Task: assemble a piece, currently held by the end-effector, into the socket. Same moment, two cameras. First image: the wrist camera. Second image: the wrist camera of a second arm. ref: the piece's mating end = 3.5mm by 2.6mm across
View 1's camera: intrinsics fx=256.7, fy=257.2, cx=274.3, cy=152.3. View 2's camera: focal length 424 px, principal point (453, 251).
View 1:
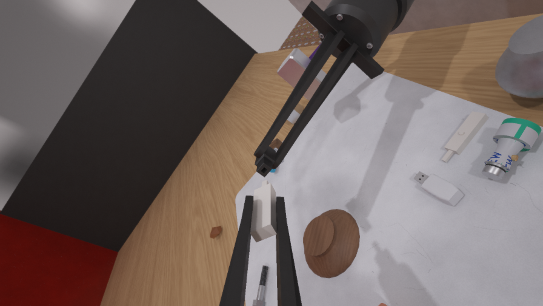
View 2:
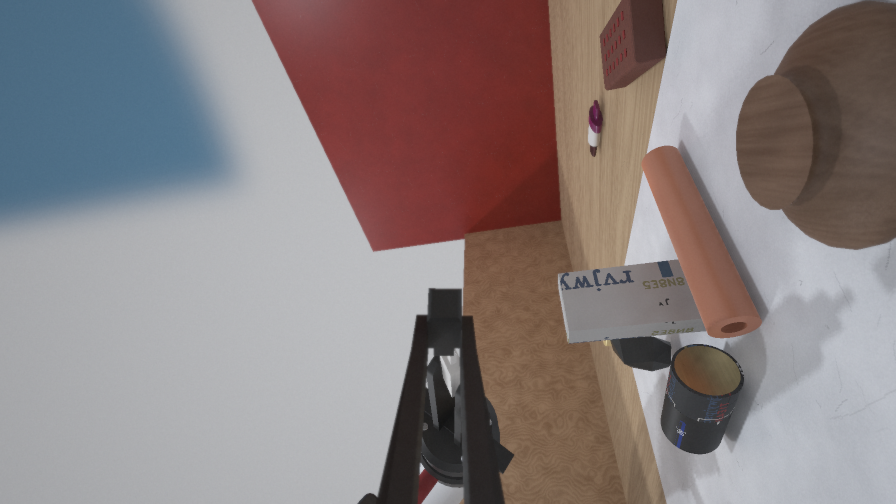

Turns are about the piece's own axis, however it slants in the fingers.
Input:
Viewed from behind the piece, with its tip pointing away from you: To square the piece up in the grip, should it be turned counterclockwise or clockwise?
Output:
Clockwise
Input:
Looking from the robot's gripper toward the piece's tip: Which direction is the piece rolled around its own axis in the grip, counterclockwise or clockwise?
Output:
Counterclockwise
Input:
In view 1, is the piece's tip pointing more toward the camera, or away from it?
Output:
Away
